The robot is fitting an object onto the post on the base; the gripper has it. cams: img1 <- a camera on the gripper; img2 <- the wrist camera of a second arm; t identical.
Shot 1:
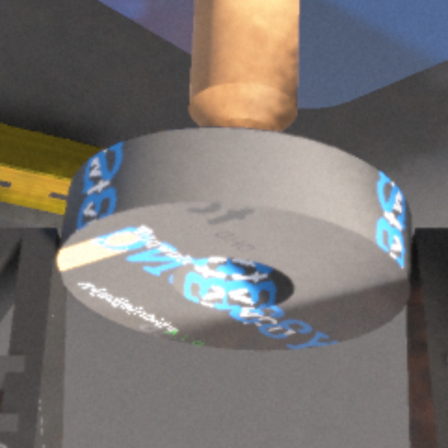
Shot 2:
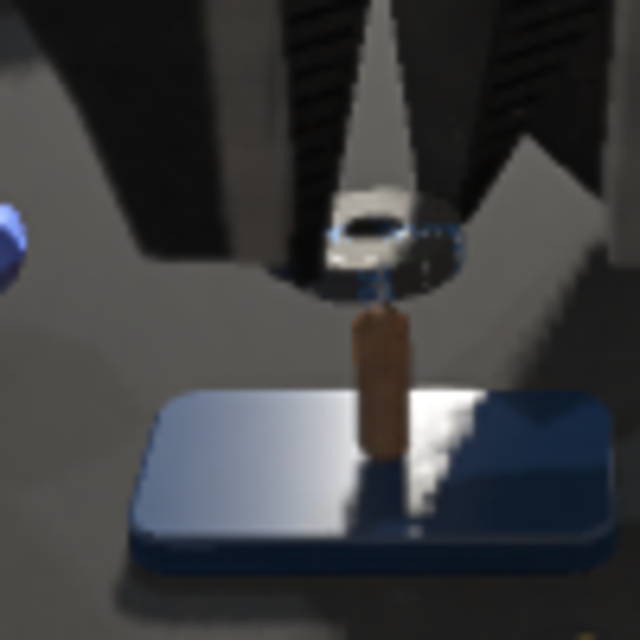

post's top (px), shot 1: [242, 132]
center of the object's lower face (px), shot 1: [239, 213]
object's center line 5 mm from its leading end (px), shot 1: [233, 279]
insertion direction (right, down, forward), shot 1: [0.03, -0.90, 0.43]
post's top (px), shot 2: [380, 311]
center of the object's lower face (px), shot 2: [375, 264]
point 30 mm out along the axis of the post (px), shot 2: [373, 101]
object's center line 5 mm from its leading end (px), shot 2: [372, 230]
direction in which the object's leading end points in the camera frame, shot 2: [0.07, 0.92, 0.39]
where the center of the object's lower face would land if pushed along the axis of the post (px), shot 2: [377, 310]
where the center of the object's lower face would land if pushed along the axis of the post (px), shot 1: [242, 128]
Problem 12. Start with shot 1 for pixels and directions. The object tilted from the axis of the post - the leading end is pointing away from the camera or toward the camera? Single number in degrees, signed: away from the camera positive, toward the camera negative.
2
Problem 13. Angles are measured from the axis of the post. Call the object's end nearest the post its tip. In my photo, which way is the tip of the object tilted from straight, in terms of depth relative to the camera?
Away from the camera
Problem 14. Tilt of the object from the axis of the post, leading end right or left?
right
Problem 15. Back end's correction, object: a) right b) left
a
